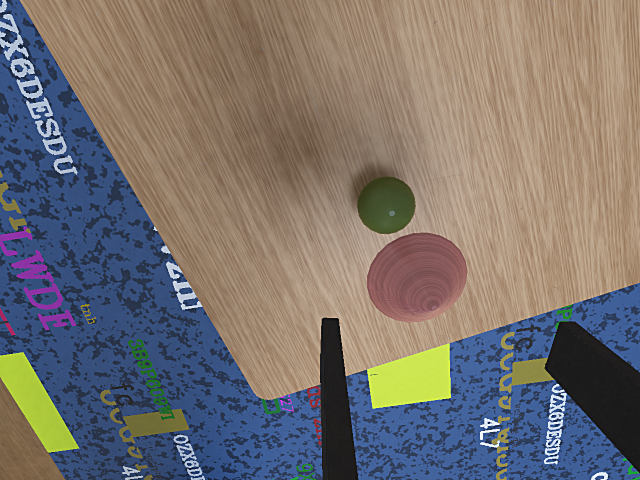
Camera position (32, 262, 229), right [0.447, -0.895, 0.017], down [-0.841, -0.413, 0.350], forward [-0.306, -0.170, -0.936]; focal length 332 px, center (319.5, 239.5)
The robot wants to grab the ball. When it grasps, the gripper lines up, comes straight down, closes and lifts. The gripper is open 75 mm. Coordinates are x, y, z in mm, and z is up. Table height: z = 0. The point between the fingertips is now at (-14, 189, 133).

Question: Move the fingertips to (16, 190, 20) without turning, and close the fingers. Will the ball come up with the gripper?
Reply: Yes

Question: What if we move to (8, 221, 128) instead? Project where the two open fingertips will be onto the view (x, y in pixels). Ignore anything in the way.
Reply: (278, 243) and (507, 248)

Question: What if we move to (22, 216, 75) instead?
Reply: (313, 183) and (473, 187)
